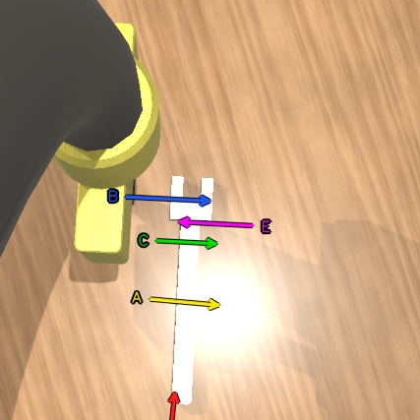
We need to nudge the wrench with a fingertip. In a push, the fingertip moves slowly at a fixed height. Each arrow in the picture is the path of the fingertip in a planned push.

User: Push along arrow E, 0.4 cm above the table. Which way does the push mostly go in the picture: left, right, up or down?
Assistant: left

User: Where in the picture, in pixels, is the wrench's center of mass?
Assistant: (187, 278)

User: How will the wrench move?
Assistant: It slides, and turns counterclockwise by about 15° (seen from above).
